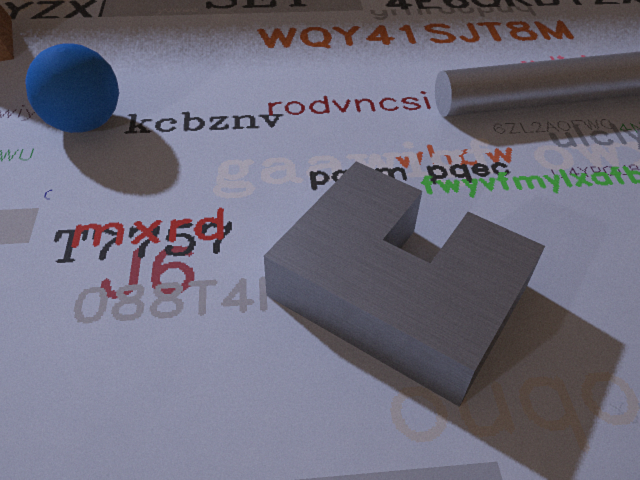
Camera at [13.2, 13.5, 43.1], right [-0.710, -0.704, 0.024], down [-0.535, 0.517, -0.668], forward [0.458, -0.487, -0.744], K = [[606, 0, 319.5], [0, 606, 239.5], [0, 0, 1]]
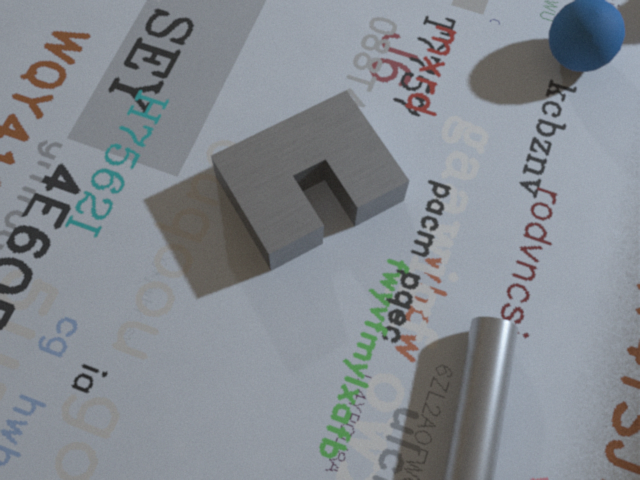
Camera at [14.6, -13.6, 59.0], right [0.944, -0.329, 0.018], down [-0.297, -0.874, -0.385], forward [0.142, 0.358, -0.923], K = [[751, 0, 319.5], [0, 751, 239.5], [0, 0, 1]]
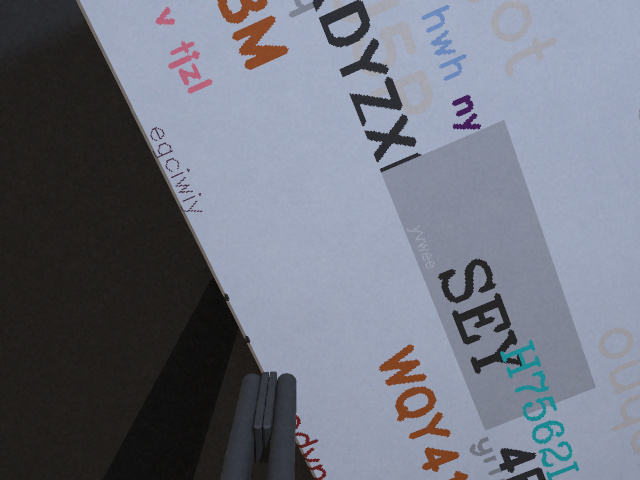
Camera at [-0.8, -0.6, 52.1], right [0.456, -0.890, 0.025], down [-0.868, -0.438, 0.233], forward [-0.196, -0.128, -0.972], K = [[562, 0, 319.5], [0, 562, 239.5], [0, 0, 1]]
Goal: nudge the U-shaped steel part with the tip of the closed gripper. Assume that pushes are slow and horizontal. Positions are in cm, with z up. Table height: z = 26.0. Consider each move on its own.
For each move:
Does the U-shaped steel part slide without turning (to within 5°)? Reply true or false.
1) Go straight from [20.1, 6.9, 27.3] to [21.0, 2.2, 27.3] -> false
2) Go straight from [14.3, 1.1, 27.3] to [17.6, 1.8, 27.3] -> true
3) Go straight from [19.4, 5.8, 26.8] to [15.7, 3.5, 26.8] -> false
